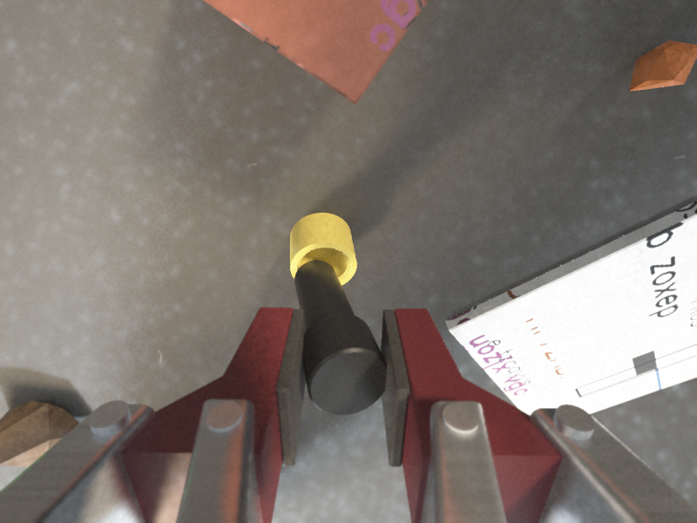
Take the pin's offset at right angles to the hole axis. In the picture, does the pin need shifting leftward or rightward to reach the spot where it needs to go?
It needs shifting rightward.
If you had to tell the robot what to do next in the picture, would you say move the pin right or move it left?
I'd say move it right.
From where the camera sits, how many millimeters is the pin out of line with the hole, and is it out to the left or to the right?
2.9 mm, to the left
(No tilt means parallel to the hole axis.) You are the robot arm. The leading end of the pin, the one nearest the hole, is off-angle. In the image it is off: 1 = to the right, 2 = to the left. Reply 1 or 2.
2
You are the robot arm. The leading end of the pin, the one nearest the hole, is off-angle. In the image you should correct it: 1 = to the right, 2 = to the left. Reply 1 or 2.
1
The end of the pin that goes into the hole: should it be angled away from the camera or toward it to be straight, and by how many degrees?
Toward the camera, 18°
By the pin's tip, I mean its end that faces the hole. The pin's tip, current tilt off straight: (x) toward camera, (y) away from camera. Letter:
y
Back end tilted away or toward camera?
toward
